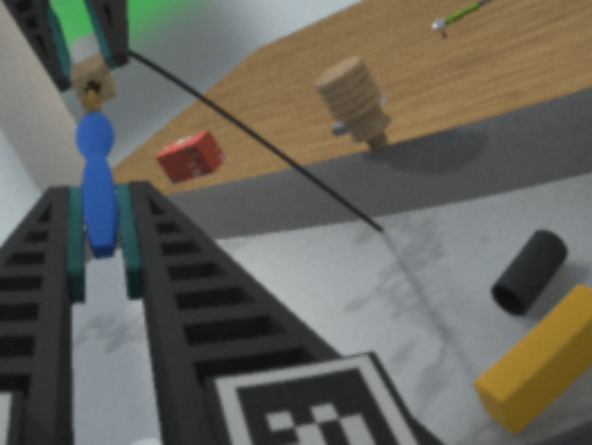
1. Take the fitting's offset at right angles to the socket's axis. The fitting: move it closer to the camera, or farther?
Closer
